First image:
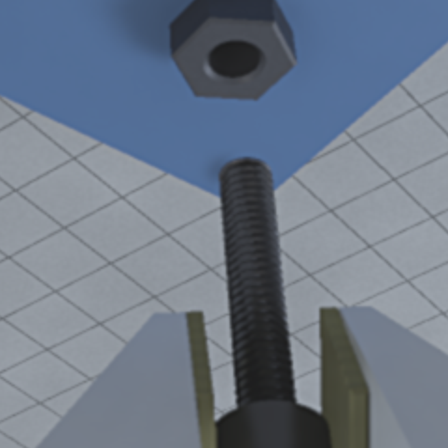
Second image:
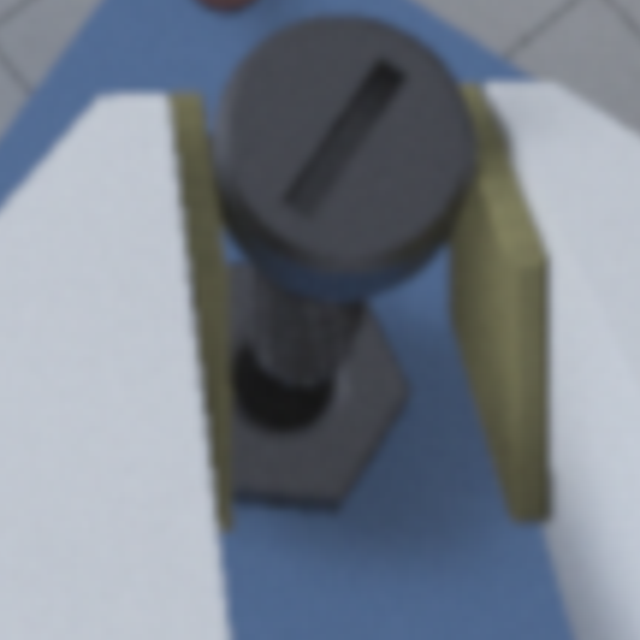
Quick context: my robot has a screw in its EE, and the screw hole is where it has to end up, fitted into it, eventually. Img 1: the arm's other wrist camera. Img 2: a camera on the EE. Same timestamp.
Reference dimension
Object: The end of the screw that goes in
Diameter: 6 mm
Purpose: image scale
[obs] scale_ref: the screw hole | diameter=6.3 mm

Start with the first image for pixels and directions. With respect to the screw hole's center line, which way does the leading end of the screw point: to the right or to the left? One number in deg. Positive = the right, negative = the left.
0
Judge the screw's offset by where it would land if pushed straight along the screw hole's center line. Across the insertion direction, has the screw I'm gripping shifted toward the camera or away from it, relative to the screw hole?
It has shifted toward the camera.
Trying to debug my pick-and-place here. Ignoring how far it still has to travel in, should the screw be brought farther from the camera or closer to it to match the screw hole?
Farther
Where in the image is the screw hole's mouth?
[234, 62]
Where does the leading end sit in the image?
[245, 173]
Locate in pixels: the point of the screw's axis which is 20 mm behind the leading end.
[259, 326]
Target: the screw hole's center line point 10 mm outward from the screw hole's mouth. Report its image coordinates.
[240, 124]
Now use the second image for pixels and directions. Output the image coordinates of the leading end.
[301, 328]
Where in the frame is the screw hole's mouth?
[284, 376]
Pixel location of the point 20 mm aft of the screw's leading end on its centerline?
[322, 238]
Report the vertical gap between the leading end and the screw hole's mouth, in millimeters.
18.4
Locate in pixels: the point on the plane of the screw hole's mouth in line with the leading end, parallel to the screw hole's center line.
[286, 396]
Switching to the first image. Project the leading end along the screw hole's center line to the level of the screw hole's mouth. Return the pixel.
[234, 55]
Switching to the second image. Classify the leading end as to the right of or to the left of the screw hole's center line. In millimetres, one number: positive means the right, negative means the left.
0.1
